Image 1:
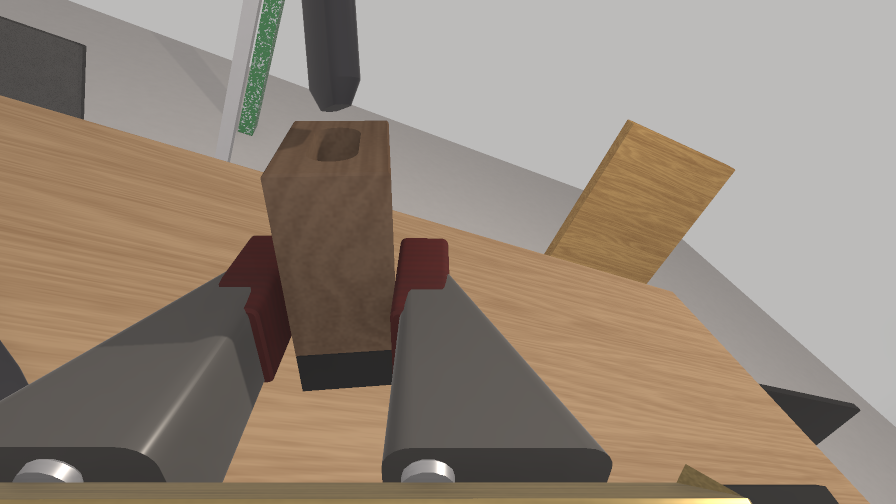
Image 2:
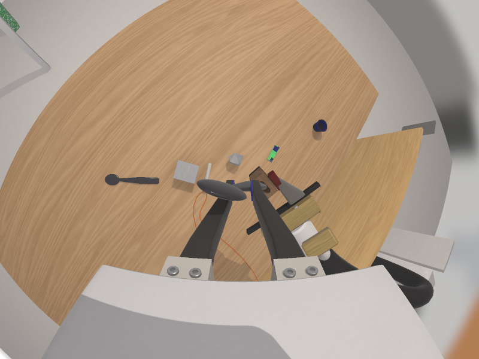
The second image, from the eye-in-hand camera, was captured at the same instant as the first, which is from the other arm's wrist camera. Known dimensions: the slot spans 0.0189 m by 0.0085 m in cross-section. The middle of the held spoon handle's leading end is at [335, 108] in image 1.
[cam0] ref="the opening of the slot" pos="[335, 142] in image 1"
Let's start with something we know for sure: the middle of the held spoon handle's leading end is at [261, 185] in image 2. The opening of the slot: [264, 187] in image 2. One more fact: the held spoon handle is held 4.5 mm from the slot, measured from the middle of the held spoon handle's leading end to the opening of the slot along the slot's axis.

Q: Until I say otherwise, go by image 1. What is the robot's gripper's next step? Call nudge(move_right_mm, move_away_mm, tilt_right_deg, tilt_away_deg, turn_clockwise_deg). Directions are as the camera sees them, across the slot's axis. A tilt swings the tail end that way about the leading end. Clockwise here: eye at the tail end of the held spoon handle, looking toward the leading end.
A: nudge(-0.7, -6.2, -1, -22, 27)
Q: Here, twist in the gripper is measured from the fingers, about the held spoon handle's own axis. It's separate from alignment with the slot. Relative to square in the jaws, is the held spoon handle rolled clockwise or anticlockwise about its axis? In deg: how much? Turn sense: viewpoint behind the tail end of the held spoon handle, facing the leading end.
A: 22 deg clockwise
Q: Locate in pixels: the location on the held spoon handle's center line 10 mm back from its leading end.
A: [331, 50]
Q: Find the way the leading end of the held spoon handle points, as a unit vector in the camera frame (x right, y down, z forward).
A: [0.04, 0.99, 0.17]
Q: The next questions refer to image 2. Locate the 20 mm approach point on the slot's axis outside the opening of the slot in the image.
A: [266, 193]
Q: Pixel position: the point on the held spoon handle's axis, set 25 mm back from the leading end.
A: [257, 185]
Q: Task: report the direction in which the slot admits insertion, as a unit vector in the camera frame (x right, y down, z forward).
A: [0.00, -0.24, 0.97]
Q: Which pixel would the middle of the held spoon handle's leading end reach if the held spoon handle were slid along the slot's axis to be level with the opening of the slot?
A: [260, 183]
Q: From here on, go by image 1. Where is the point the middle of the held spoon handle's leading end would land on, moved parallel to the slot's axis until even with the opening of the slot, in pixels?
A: [337, 132]
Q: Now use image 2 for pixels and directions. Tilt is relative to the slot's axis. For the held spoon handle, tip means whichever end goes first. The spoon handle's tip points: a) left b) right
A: b
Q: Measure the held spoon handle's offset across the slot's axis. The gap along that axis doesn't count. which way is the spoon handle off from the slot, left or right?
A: left
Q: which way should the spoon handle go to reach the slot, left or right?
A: right
